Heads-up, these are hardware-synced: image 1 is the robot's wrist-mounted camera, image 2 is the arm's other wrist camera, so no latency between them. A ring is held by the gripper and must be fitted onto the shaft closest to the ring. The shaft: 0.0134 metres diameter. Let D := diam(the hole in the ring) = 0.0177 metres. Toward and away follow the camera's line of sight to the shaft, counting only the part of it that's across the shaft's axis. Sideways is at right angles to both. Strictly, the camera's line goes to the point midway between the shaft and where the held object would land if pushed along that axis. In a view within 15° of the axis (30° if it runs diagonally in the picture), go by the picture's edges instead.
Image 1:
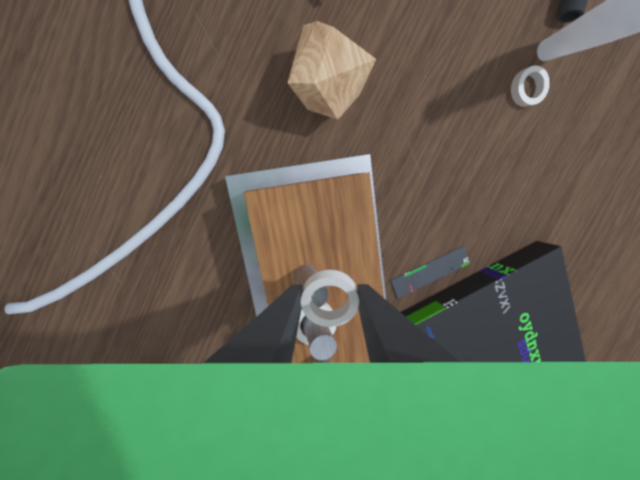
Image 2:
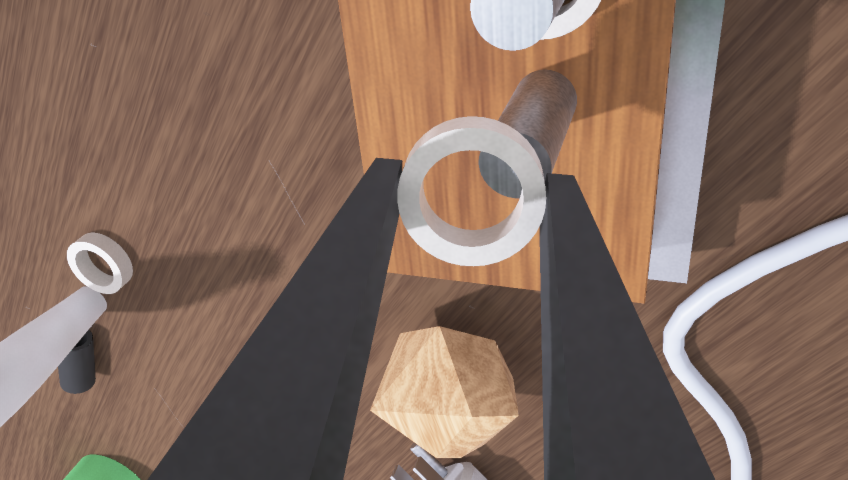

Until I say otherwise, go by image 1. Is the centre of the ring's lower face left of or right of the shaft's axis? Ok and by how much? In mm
right, 6.7 mm

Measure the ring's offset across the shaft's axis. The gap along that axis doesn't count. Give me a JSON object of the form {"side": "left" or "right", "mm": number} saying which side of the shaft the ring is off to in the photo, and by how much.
{"side": "right", "mm": 6.7}

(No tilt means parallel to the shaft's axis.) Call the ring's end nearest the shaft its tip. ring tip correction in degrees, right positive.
-15.0

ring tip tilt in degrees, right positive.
15.0

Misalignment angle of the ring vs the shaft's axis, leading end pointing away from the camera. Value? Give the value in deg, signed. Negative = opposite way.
-3.9
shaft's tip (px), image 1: [314, 295]
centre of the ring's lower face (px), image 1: [329, 294]
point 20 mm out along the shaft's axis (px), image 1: [322, 314]
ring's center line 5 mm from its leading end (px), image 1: [329, 300]
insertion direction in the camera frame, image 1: [-0.20, -0.20, 0.96]
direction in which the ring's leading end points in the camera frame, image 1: [0.01, -0.37, 0.93]
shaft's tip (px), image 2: [514, 166]
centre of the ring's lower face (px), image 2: [472, 184]
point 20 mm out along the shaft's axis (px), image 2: [487, 223]
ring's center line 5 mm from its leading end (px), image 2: [471, 195]
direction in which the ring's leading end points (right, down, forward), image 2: [0.09, -0.43, 0.90]
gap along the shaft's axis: 5.5 mm
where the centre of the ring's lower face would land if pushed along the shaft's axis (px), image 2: [480, 170]
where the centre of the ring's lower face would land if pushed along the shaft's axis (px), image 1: [327, 290]
